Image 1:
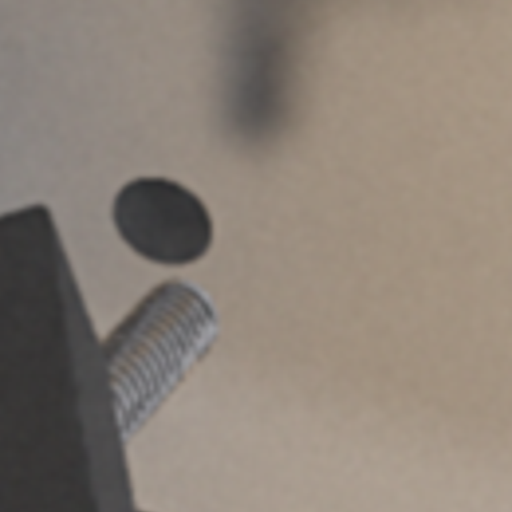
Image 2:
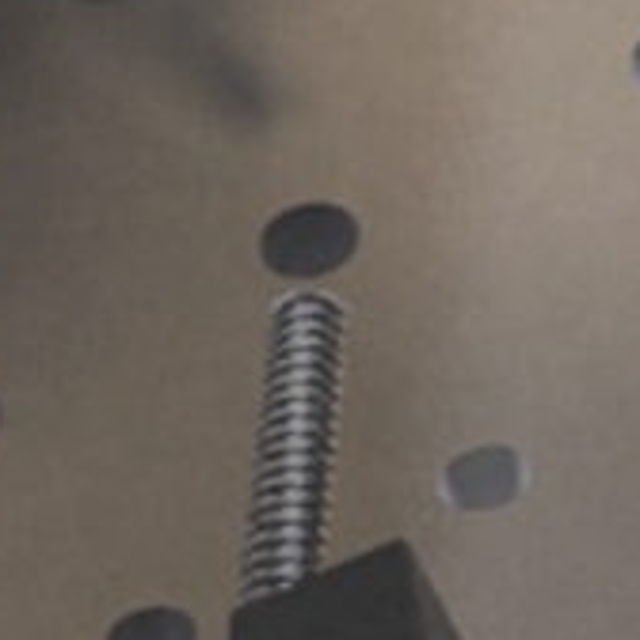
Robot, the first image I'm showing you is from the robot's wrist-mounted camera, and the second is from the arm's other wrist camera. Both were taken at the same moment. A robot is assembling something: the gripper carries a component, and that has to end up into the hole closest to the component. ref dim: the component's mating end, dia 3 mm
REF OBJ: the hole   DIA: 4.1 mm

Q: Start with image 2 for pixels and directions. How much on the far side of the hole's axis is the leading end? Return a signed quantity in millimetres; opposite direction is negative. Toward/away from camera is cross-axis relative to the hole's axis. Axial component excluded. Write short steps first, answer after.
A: Image 2: leading end at [311, 310], hole at [309, 241]
Image 1: leading end at [183, 315], hole at [162, 221]
Let g be the gap along the axis, d the offset away from image 2's camera, and s the offset to the right in image 2
s ≈ -0.6 mm
In image 2 it looks 2.5 mm out along the axis: 0.71 g + 0.7 d = 2.5
In image 1 it looks 2.0 mm across the axis (right is positive): -0.92 d + 0.39 s = 2.0
Solving: g = 5.9 mm, d = -2.4 mm
=> -2.4

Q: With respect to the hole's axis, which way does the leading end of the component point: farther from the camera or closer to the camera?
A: Closer

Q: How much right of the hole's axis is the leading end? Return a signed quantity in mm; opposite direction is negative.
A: -0.6

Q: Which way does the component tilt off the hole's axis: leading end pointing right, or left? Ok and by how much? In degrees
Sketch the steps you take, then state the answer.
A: Leading end at [311, 310]
10 mm back along its center line: [284, 550]
If it were straight, that would be at [363, 524]
The difference has a component of 83.5 px left
At about 29.31 px/mm, that's 83.5 / 29.31 = 2.8 mm
Its back end leans asin(2.8 / 10) = 16° that way, so its leading end points right
=> 16 degrees right
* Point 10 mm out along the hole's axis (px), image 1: [90, 393]
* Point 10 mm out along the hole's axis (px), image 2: [358, 434]
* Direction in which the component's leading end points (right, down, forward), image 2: [0.11, -0.63, 0.77]
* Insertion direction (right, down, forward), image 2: [-0.16, -0.52, 0.84]
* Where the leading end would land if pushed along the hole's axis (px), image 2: [284, 201]
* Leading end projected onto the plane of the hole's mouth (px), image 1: [222, 216]
